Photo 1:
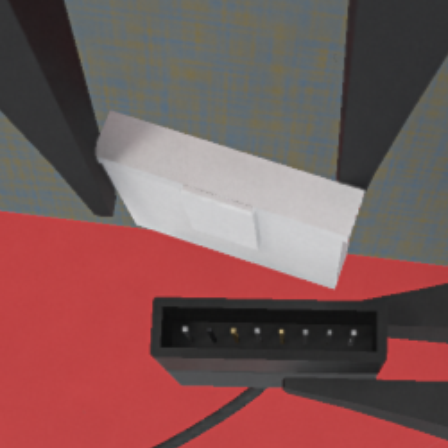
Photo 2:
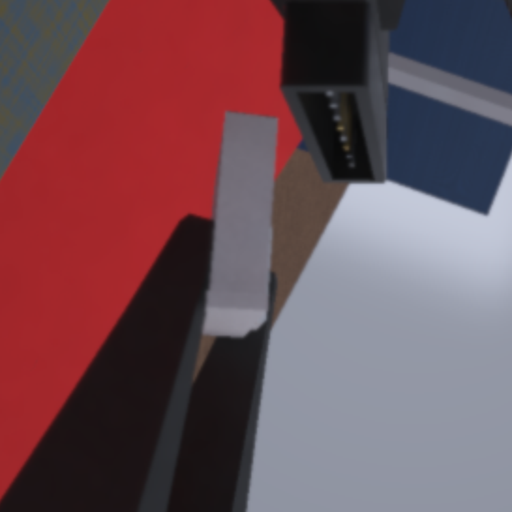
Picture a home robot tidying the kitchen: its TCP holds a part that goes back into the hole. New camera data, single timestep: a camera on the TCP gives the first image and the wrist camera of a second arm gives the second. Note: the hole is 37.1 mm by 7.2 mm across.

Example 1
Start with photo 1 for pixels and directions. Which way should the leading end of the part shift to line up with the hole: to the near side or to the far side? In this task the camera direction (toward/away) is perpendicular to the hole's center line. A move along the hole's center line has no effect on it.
Near side

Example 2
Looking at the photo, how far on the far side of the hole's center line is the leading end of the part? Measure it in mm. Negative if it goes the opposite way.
17

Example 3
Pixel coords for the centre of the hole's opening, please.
x=268, y=329

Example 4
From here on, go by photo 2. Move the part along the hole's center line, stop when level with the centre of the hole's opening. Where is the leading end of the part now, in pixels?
x=241, y=154

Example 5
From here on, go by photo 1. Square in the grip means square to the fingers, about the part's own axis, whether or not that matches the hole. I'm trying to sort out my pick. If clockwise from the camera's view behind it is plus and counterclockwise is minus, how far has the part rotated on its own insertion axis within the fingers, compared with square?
18°

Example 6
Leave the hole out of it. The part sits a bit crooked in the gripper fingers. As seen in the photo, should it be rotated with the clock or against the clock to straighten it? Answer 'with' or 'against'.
against

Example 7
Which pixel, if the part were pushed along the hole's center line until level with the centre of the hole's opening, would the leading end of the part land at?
x=241, y=240

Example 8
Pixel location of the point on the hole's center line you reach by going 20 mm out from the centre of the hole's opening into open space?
x=262, y=295

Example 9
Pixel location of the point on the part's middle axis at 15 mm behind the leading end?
x=233, y=204

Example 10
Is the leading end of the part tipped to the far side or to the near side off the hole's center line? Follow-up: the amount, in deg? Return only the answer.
0 degrees

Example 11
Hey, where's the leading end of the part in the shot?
x=241, y=239

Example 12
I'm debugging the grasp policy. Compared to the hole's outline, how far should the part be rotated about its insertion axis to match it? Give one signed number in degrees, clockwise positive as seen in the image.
-18°

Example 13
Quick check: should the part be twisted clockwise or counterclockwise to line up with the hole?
counterclockwise

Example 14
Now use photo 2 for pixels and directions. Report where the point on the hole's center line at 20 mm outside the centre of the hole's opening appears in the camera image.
x=336, y=280

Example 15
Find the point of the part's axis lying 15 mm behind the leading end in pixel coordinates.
x=233, y=252

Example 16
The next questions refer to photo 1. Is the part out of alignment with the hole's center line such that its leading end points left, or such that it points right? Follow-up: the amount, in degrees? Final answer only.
0 degrees

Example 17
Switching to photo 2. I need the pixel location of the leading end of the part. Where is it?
x=241, y=156

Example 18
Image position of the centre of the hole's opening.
x=341, y=143
